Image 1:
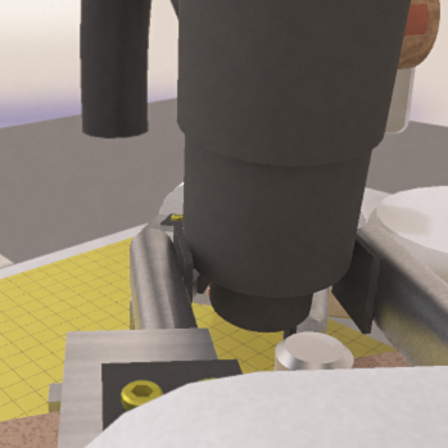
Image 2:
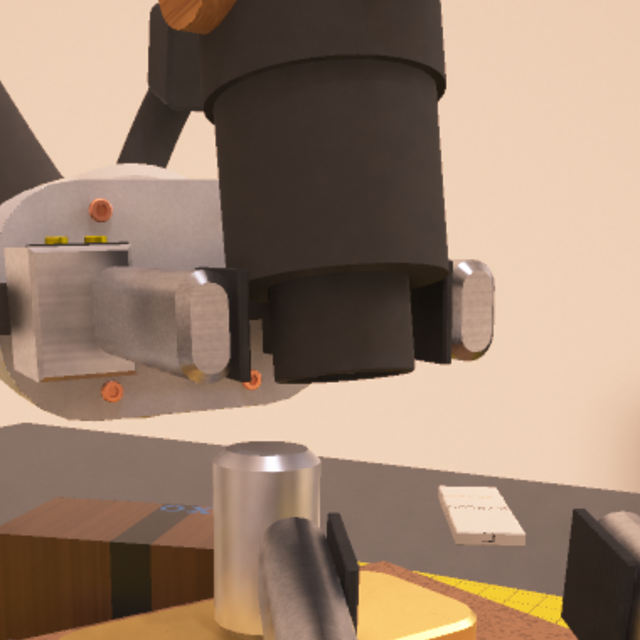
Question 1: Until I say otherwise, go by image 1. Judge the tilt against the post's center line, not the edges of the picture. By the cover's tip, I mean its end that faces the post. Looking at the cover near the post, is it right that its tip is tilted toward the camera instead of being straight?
No
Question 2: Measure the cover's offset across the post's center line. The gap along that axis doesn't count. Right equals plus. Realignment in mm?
12.5 mm
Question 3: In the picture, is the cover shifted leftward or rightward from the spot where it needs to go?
It's shifted leftward.
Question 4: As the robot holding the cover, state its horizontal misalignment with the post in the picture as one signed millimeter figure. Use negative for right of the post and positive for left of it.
+12.5 mm
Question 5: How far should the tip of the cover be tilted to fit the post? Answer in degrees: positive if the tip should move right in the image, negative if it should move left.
+3.3°
